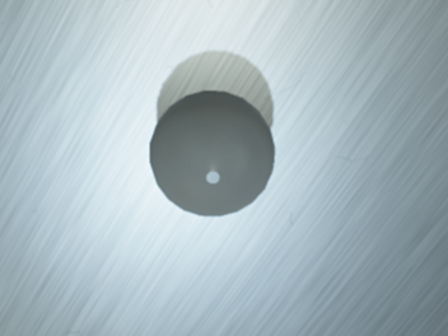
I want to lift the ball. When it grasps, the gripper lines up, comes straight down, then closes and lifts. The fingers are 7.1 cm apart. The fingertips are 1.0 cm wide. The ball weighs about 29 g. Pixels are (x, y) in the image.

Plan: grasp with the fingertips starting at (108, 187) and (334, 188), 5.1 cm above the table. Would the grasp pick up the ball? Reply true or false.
false
